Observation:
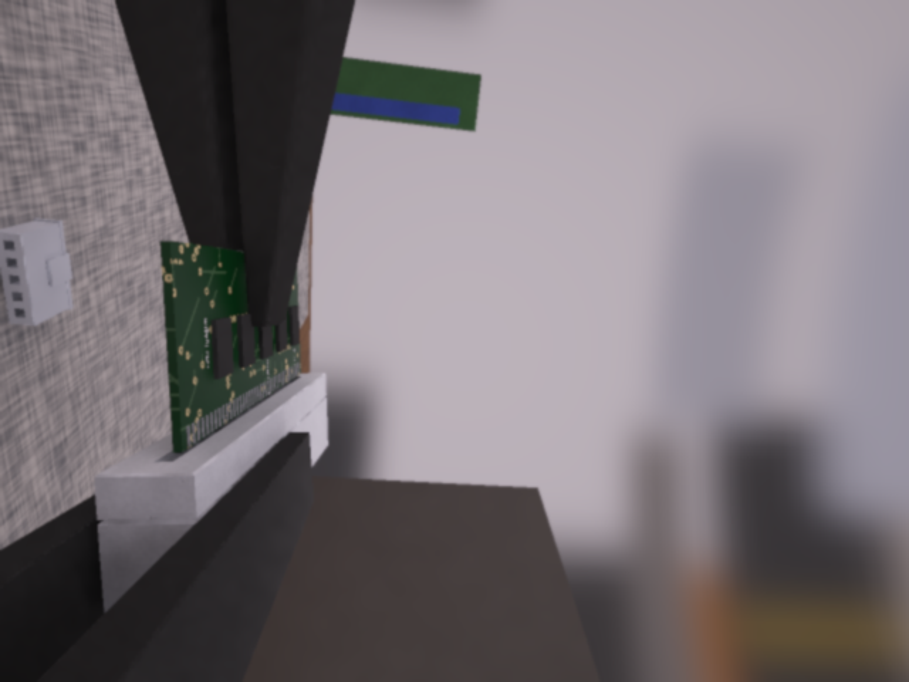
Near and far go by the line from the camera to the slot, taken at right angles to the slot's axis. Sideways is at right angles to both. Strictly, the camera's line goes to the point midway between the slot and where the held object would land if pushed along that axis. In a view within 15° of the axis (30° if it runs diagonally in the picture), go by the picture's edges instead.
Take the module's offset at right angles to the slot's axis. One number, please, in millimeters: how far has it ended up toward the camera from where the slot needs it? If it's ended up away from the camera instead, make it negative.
-3 mm
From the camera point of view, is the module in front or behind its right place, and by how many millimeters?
Behind, 3 mm
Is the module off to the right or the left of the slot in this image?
The right
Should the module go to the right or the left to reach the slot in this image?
The left
